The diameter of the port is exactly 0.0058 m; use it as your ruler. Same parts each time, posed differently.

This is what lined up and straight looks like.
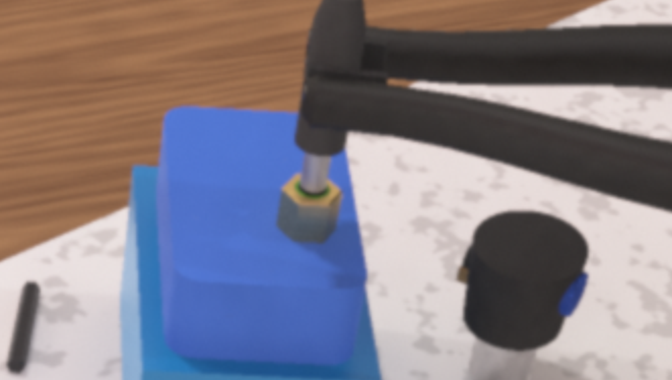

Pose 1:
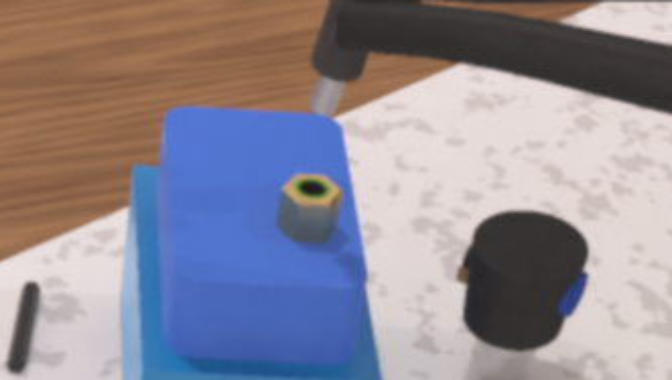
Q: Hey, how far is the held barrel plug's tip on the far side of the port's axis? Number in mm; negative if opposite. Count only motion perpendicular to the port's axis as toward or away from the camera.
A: -0.9

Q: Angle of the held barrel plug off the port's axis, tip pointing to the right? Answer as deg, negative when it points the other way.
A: -8

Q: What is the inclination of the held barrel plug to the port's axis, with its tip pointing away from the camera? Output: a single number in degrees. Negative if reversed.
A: +4

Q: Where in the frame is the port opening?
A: [312, 188]

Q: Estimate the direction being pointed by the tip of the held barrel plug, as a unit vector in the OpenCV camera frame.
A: [-0.20, 0.67, 0.71]
